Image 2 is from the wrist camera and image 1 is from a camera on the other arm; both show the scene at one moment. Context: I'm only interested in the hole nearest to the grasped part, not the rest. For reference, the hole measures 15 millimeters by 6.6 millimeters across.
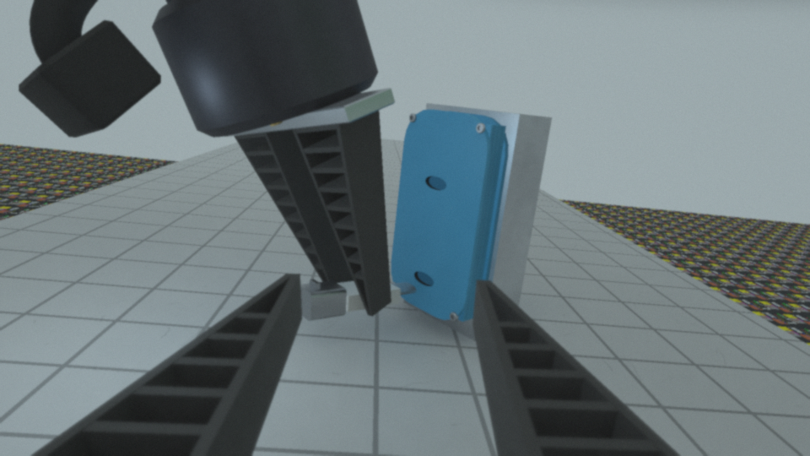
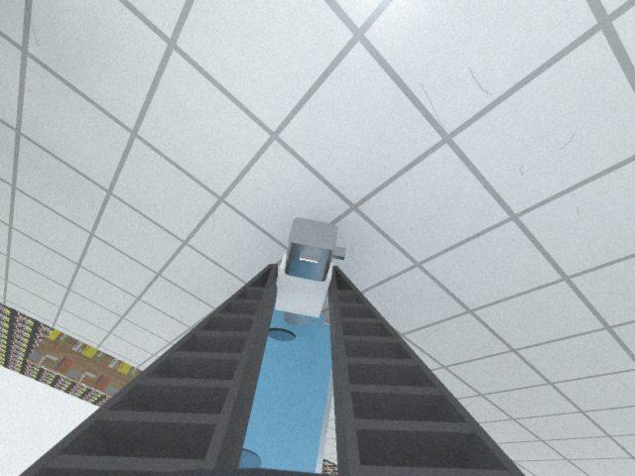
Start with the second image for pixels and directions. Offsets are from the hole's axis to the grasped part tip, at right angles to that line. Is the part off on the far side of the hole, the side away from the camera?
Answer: Yes
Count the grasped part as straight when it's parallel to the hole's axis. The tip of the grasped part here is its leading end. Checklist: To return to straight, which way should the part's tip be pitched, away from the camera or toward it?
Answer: The tip should be pitched 3° toward the camera.
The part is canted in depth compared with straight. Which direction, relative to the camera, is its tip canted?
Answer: Away from the camera
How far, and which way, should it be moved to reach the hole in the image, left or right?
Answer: 7.4 mm left
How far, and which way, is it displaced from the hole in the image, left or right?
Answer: 7.4 mm right
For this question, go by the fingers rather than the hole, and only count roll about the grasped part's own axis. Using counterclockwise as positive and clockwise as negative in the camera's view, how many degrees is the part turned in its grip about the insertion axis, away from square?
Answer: -6°
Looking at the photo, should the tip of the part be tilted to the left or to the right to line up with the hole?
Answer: To the right.
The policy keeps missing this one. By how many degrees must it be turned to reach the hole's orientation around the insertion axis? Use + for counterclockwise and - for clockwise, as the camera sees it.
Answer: -4°
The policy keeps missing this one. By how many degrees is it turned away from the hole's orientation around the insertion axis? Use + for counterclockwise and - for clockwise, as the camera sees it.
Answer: 4°
